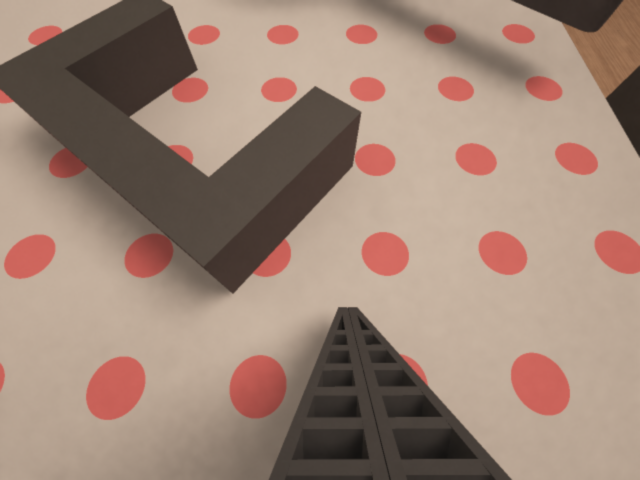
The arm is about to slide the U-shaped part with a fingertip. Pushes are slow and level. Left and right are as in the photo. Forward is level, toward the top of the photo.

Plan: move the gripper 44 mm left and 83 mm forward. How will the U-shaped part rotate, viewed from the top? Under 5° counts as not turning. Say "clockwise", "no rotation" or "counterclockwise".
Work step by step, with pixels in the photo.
The push goes from (347, 324) to (248, 144).
In the photo, it goes mostly up.
The center of mass is at (164, 137). Projected to the push's height, it's at (171, 147).
The push's line passes right of the center of mass.
Pushing up, right of the center of mass, turns it counterclockwise.
Answer: counterclockwise
